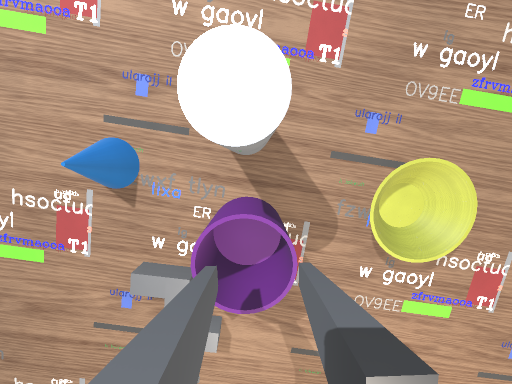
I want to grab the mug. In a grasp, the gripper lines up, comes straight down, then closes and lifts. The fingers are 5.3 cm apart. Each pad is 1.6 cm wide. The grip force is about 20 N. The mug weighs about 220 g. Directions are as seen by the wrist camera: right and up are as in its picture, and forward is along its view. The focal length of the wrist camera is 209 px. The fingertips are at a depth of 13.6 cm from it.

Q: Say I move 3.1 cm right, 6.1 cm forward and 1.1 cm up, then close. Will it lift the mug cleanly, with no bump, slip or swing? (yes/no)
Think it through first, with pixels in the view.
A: Open fingertips: (262, 238) and (318, 236)
Their height above the table: 4.7 cm
Way in: clear.
The fingers overlap it by 3.3 cm from their tips.
Width at the pads: 0.7 cm
Once gripped, the pads press on it about 10° from head-on.
Weight: about 220 g
Center of mass: (242, 246), 4.6 cm horizontally from the middle of where it's gripped
The pads can hold that.
Answer: yes

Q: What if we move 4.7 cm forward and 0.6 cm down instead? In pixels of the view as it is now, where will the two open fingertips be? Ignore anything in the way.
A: (227, 262) and (287, 260)

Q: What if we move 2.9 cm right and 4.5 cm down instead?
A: (262, 345) and (343, 342)

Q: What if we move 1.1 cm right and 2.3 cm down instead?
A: (234, 311) and (315, 308)

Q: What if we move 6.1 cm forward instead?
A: (229, 250) and (285, 248)
